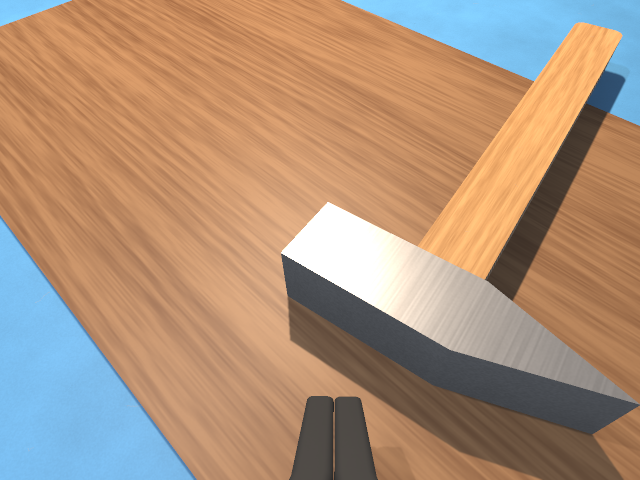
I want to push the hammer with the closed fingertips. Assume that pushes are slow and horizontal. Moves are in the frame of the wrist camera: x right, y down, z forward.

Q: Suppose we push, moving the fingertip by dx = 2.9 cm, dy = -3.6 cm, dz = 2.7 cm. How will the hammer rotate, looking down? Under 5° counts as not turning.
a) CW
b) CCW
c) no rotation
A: c
